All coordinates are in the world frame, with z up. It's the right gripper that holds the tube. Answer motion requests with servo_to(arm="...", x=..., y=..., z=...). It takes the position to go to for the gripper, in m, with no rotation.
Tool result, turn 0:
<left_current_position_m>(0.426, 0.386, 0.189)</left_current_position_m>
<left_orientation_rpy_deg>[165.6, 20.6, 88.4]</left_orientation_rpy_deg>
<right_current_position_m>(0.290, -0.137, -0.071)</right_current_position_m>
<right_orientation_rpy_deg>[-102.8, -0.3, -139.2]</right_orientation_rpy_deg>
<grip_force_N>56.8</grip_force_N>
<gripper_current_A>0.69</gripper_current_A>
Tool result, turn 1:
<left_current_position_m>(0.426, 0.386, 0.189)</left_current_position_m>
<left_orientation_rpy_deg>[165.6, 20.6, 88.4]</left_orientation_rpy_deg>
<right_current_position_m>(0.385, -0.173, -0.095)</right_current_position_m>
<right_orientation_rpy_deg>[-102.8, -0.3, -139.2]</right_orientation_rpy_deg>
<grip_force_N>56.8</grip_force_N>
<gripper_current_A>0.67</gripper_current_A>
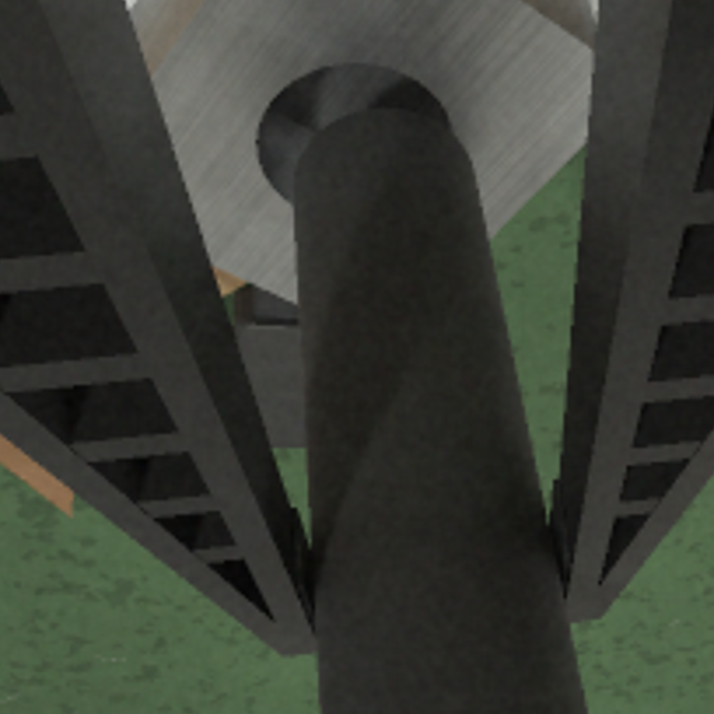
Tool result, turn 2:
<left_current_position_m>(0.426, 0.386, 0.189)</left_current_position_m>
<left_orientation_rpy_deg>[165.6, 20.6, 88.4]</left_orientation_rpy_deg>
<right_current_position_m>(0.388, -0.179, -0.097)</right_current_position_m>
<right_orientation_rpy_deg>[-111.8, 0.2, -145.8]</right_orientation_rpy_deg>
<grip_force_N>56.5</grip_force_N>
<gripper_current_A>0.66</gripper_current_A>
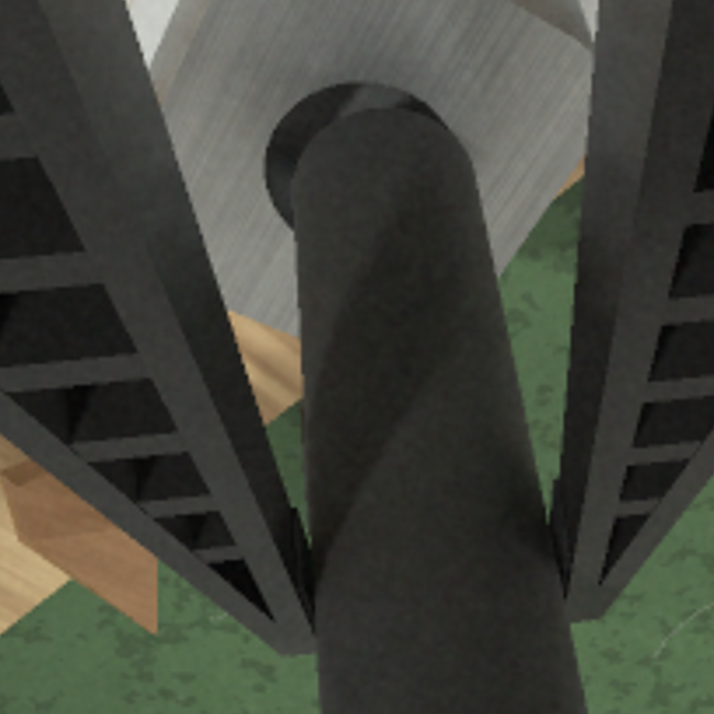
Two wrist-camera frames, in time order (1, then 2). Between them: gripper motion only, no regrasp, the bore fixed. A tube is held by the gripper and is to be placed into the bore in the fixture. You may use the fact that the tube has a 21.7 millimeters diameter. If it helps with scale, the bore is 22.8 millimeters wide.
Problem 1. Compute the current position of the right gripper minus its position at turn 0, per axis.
(0.098, -0.042, -0.026)

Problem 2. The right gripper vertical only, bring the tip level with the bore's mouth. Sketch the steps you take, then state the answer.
Now at (0.388, -0.179, -0.097)
Move by (0.000, 0.000, -0.001)
x: 0.388 + 0.000 = 0.388
y: -0.179 + 0.000 = -0.179
z: -0.097 - 0.001 = -0.098
=> servo_to(arm="right", x=0.388, y=-0.179, z=-0.098)

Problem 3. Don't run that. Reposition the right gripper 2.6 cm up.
servo_to(arm="right", x=0.388, y=-0.179, z=-0.071)
